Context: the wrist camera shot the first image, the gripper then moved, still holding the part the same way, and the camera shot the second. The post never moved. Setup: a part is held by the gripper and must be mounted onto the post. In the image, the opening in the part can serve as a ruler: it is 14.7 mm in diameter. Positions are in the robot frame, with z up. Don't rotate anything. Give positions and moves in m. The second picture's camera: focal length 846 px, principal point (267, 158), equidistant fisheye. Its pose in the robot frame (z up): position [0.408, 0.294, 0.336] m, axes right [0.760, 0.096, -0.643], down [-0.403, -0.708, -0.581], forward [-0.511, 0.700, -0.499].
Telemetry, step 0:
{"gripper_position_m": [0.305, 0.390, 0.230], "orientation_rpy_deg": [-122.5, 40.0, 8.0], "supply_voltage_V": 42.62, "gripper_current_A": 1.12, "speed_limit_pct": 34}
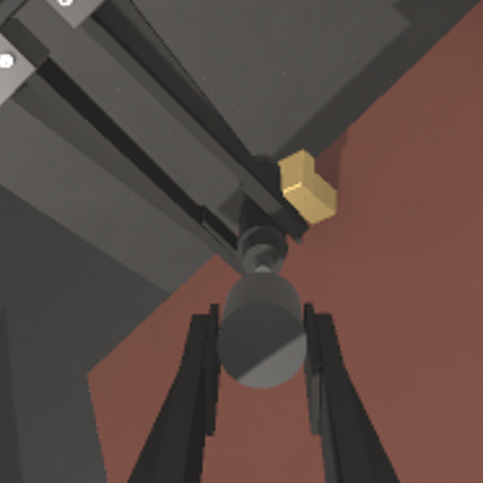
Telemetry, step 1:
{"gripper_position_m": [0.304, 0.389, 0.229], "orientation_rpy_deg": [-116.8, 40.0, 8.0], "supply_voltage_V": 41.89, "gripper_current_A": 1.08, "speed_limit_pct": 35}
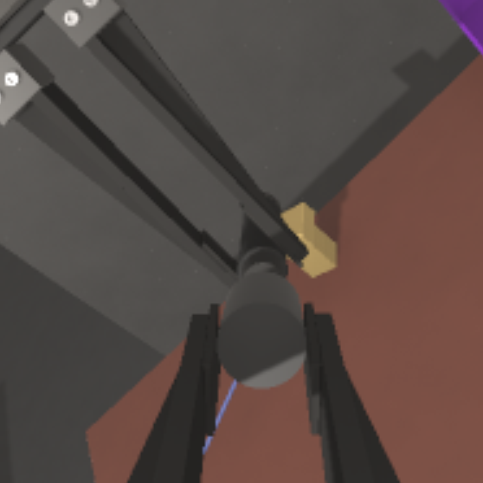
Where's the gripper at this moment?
[0.304, 0.389, 0.229]

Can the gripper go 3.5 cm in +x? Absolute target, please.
[0.339, 0.389, 0.229]

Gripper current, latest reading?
1.08 A
